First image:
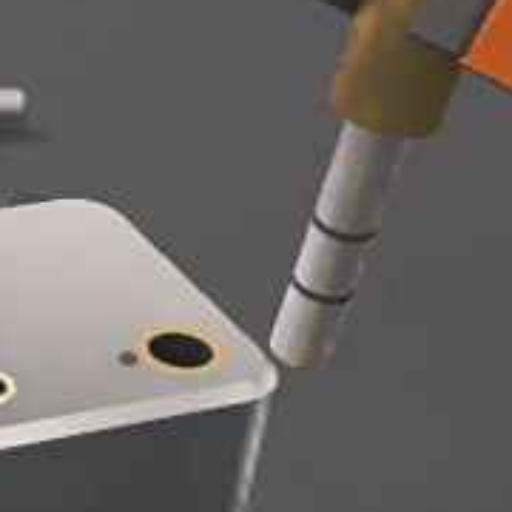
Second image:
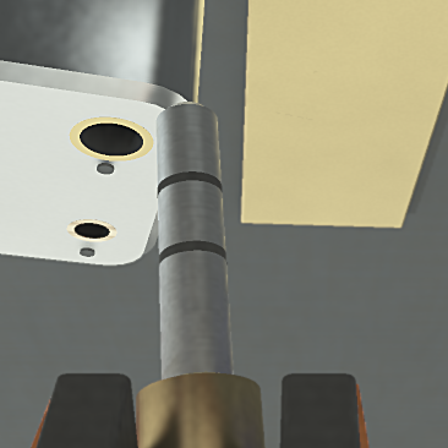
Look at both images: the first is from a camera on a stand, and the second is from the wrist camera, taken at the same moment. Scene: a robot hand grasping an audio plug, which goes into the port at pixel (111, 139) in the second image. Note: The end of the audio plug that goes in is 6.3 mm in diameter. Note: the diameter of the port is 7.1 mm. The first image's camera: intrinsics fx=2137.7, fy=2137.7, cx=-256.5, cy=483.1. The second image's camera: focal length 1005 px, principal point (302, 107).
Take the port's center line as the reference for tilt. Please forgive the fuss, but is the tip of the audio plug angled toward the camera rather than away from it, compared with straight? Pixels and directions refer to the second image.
No
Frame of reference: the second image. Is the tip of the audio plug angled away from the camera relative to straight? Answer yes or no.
yes
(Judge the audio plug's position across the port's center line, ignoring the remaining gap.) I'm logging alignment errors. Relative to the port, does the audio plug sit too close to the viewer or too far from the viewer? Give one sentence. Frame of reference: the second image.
It sits too close to the viewer.
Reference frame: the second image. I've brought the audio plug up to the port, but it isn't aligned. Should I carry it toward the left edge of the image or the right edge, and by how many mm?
The left edge, 7.7 mm
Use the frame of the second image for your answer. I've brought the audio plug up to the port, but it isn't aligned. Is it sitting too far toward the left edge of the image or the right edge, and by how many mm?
The right edge, 7.7 mm
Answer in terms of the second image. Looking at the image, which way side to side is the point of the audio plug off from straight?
Left
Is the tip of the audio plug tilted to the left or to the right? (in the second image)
The tip is tilted to the left.
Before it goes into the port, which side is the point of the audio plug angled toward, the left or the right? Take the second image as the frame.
It's angled toward the left.
